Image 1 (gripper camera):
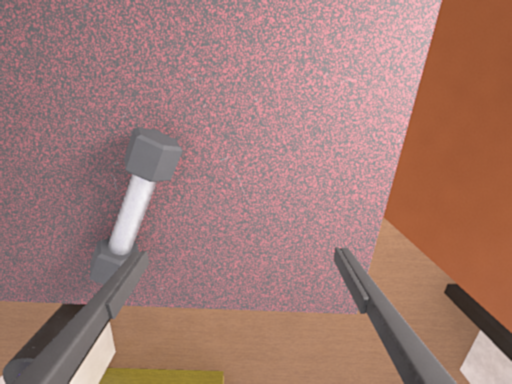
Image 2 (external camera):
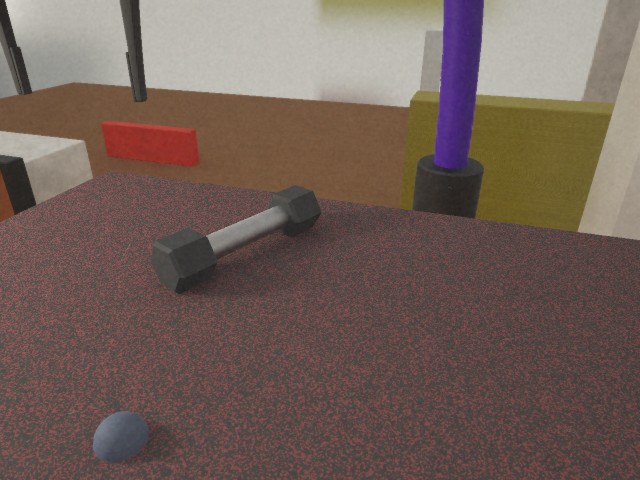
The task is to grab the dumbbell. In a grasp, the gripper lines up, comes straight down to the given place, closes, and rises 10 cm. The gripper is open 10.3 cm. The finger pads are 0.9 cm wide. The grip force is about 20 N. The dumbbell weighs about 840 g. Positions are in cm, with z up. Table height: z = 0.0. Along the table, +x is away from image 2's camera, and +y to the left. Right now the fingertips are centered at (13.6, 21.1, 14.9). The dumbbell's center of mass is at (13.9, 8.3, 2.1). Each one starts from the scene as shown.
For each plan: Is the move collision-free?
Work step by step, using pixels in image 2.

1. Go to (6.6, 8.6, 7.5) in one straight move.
Path of the gripper's tip: (81, 97) to (223, 213)
Height above the table: 14.9 cm to 7.5 cm
Nothing is in the way.
Answer: Yes.

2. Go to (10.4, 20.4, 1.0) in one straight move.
Path of the gripper's tip: (81, 97) to (107, 259)
Height above the table: 14.9 cm to 1.0 cm
After 12.3 cm, a finger hits the dumbbell at (161, 247).
Answer: No.
